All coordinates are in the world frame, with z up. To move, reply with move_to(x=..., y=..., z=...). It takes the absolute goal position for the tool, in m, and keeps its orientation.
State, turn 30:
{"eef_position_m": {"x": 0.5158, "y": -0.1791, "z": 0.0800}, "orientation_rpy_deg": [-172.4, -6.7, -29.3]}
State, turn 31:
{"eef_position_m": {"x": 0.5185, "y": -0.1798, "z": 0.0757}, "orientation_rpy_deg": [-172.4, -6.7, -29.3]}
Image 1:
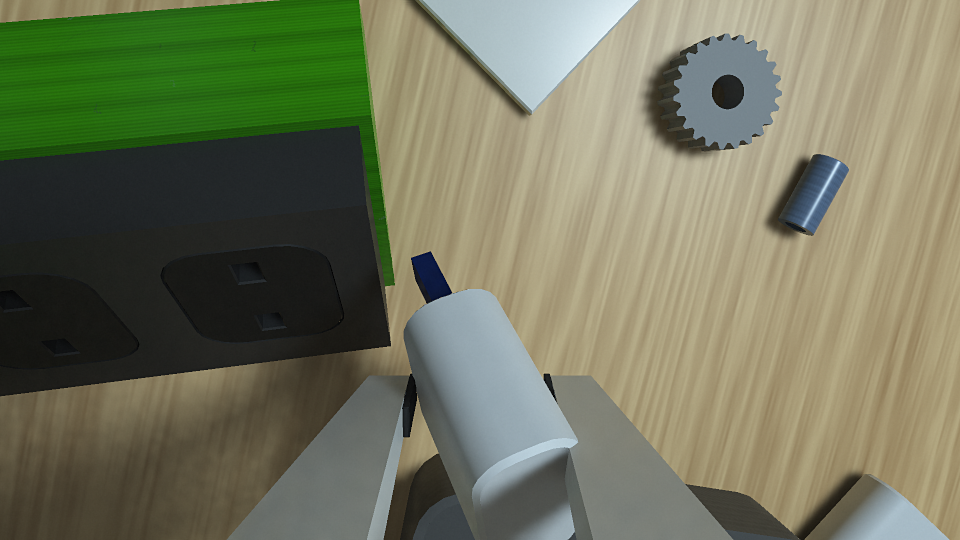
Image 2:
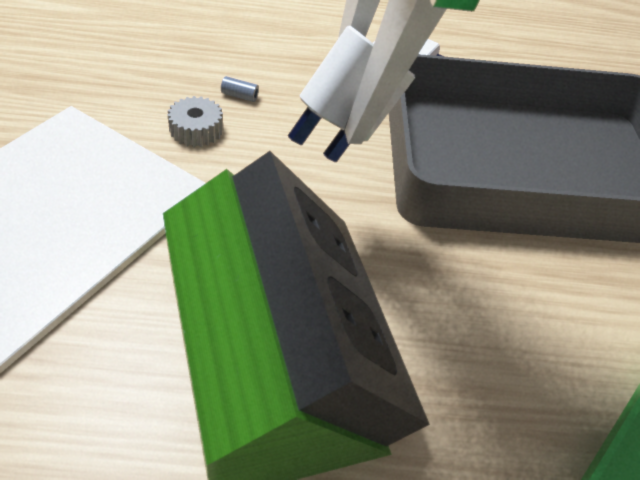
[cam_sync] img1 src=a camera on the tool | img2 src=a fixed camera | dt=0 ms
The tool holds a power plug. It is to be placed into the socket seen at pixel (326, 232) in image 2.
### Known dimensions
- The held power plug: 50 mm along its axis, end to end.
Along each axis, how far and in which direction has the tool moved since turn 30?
{"x": 0.0027, "y": -0.0007, "z": -0.0043}
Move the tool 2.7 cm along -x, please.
move_to(x=0.4915, y=-0.1798, z=0.0757)
